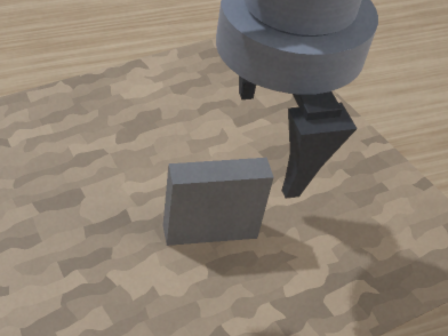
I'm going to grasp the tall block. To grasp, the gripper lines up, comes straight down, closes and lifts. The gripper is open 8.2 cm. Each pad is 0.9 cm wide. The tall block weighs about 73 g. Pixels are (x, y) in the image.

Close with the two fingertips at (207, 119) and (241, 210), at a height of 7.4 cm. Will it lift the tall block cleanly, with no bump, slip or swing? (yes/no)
no
